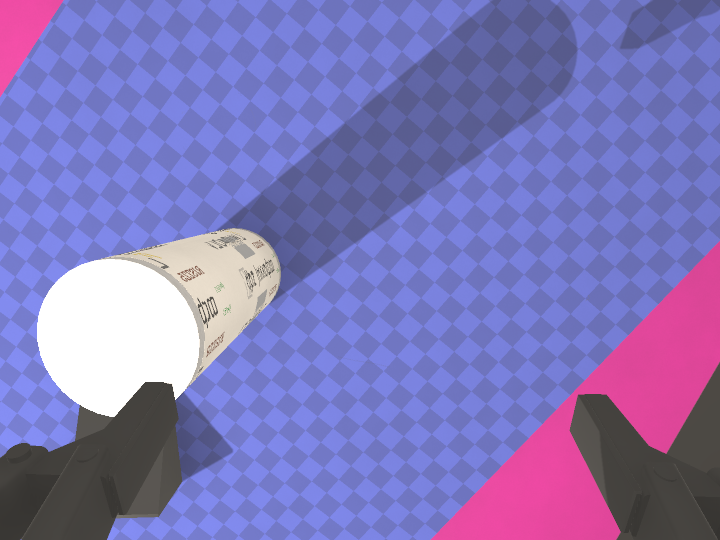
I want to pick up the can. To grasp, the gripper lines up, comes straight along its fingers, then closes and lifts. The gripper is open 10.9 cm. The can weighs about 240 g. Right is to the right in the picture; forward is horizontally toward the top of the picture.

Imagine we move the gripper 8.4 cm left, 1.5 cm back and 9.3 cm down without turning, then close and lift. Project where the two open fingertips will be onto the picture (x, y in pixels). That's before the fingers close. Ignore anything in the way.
(83, 345) and (311, 351)

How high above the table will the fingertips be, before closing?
6.3 cm

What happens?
It slips out as the fingers close.

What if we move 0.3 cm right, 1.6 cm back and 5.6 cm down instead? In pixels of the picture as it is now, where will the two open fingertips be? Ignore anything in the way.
(243, 377) and (519, 385)

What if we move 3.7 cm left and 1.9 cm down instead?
(86, 372) and (428, 382)
